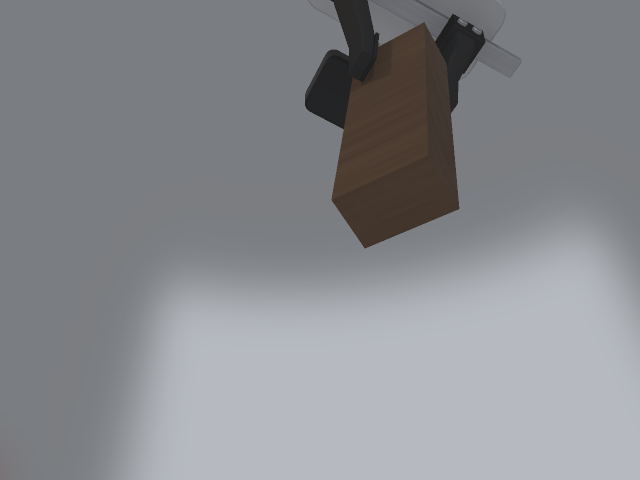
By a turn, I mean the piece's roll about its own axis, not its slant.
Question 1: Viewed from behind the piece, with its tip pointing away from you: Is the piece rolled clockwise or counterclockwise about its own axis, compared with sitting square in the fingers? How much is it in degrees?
Counterclockwise, 31 degrees
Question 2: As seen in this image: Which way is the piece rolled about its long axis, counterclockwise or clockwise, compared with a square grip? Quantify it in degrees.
Clockwise, 31 degrees
